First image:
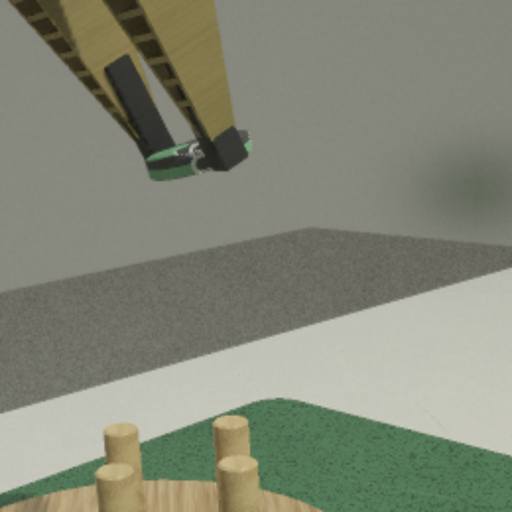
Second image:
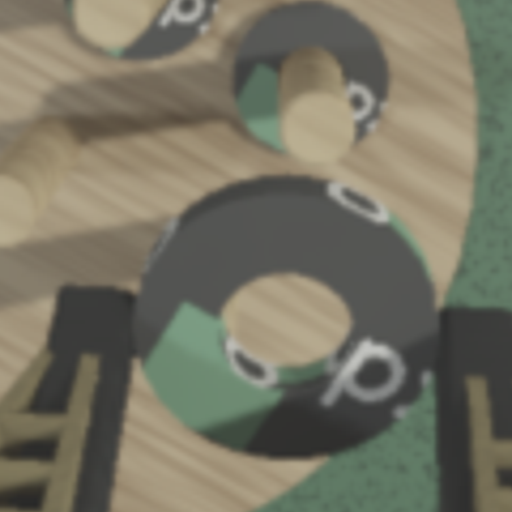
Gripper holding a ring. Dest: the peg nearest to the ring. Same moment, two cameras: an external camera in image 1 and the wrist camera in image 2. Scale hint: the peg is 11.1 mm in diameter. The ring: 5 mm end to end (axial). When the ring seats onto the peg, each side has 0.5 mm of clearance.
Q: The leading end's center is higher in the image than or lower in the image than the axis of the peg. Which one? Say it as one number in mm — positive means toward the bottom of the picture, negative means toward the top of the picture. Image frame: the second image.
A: 2.6

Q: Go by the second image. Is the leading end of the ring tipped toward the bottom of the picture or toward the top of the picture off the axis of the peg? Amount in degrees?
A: Up, 12.4°

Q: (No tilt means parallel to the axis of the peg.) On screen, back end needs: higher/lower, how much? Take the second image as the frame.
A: Higher, 12.4°
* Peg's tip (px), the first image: (237, 461)
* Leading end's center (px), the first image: (200, 163)
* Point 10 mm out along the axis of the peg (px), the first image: (235, 427)
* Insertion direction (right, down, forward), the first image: [0.08, 0.97, 0.23]
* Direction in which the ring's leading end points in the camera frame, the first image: [0.28, 0.91, 0.29]
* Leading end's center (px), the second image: (287, 309)
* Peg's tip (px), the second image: (316, 129)
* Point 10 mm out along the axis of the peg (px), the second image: (318, 142)
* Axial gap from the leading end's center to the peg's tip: 82.3 mm
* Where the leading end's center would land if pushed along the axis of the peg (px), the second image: (286, 147)
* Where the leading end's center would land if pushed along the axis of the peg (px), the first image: (221, 459)
